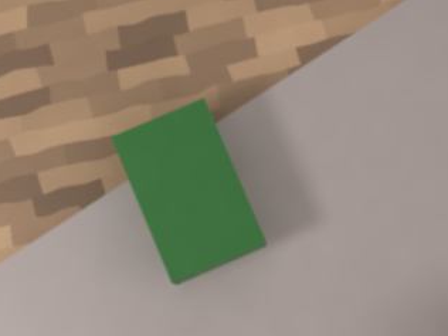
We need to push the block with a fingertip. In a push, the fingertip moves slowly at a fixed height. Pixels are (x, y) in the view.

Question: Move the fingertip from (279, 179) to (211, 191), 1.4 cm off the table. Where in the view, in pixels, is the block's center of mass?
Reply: (190, 192)

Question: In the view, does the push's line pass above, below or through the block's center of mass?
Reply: Through it

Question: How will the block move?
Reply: It slides along with almost no turn.
